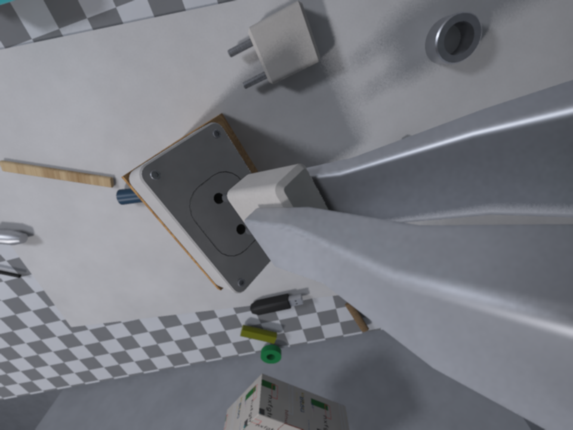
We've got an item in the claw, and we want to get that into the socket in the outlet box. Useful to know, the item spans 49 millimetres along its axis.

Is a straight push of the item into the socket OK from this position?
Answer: Yes. It's lined up and straight, so guide it straight in.
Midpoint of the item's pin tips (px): [237, 214]
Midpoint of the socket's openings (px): [230, 214]
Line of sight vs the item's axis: 30°
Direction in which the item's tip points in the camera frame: [-0.64, 0.00, 0.77]
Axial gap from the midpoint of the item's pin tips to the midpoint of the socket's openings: 7.5 mm
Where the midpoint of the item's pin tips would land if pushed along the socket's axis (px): [229, 214]
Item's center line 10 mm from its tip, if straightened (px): [249, 214]
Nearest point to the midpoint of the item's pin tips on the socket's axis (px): [238, 214]
